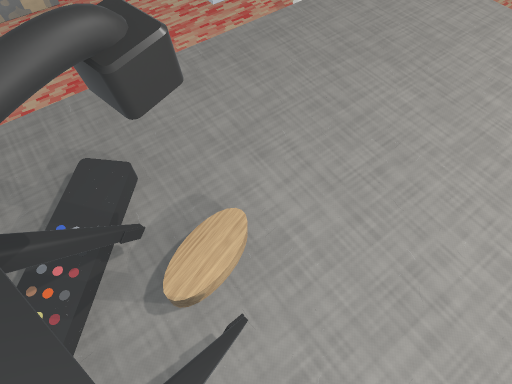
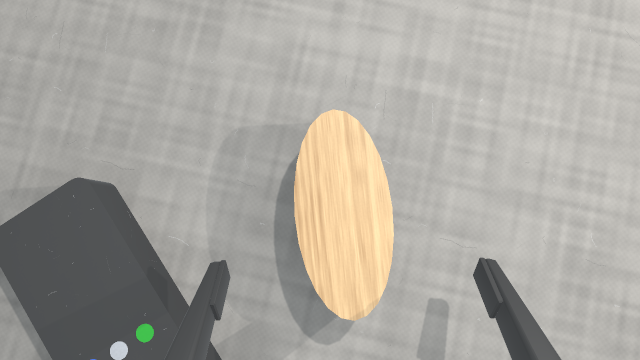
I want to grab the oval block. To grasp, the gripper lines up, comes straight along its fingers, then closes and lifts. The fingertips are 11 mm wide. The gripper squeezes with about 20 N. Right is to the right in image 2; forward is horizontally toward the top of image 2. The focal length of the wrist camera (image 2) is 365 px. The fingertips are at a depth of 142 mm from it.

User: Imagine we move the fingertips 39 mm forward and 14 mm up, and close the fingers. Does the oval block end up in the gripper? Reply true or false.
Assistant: false

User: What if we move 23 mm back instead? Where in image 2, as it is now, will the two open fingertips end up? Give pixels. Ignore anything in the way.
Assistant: (226, 329) and (478, 327)

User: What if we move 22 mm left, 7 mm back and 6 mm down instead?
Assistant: (176, 284) and (414, 282)
